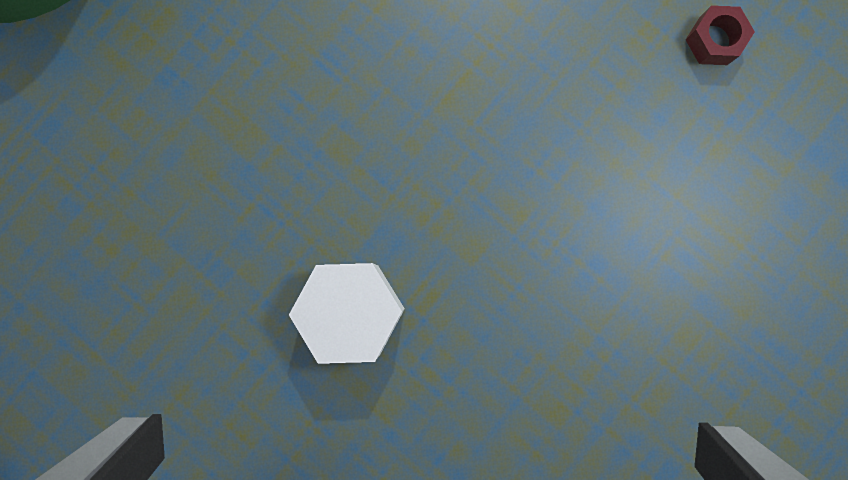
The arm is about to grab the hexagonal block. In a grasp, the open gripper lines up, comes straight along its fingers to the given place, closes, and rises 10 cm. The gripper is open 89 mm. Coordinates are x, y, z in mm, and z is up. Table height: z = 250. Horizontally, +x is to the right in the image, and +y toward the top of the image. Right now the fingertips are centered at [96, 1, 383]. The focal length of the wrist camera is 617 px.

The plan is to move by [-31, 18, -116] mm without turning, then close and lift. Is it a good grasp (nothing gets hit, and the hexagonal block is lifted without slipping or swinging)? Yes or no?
Yes

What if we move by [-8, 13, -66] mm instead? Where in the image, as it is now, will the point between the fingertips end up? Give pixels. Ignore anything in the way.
[400, 331]

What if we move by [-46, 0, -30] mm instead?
[215, 404]

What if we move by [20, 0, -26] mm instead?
[522, 408]

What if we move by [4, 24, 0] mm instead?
[451, 295]

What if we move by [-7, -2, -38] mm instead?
[400, 405]

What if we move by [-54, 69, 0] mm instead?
[121, 41]

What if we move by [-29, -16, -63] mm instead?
[319, 443]
